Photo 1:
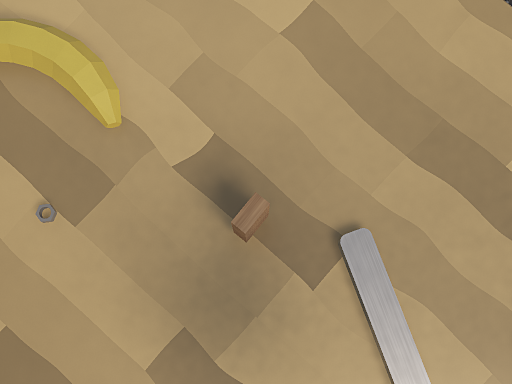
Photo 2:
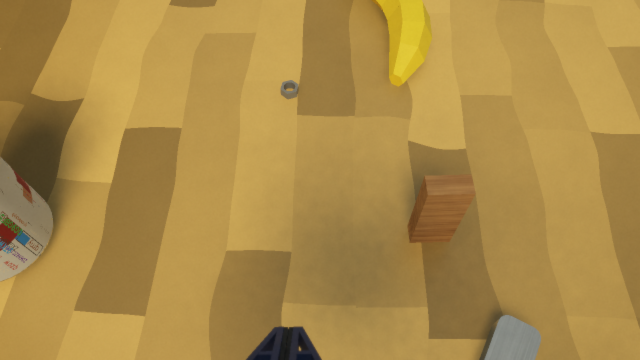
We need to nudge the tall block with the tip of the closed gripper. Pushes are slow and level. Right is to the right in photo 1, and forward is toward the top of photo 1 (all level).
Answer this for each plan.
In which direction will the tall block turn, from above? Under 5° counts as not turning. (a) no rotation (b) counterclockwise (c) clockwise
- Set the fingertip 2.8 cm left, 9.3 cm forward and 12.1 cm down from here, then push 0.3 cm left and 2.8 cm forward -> c
